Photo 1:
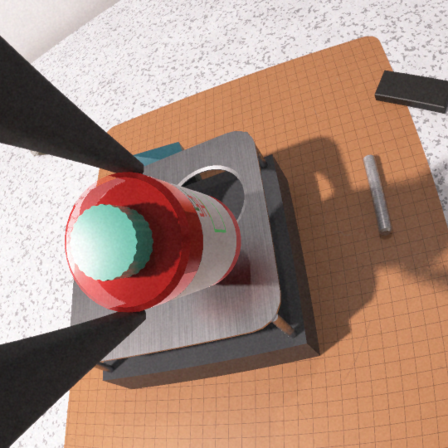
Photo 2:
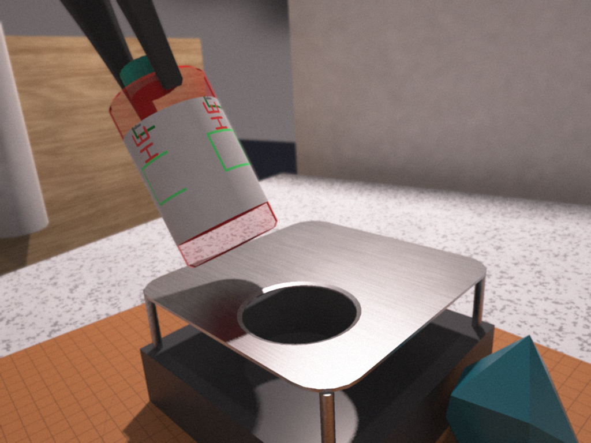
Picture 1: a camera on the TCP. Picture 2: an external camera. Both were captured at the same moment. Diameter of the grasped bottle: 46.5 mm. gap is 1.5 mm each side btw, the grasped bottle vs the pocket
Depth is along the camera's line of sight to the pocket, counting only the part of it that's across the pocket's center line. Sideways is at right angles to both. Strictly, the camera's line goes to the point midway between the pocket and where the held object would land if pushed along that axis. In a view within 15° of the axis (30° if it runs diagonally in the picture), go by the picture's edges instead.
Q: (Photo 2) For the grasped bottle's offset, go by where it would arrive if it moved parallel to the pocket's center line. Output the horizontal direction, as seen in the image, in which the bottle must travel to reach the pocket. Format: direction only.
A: right

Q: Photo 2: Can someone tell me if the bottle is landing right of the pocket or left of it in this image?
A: It's landing left of it.

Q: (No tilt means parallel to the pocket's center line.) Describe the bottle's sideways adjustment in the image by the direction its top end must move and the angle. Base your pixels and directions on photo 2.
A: Right, 22°

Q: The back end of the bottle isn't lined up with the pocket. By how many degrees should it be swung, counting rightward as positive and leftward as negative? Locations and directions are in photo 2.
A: +22°

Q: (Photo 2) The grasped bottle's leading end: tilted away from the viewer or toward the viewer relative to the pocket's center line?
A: Toward

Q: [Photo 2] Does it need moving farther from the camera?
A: No.
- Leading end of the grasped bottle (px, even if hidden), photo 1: (195, 241)
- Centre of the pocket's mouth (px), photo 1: (203, 204)
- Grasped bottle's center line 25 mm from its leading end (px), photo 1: (178, 241)
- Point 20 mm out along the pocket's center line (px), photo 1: (187, 186)
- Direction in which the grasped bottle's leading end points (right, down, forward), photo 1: [0.36, 0.03, 0.93]
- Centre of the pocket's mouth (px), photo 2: (299, 309)
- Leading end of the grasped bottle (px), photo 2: (235, 246)
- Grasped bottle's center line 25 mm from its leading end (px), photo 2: (210, 198)
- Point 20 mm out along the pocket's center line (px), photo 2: (296, 267)
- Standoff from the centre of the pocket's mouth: 22 mm
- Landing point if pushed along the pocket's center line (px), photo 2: (239, 288)
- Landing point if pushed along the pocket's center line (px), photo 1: (214, 258)
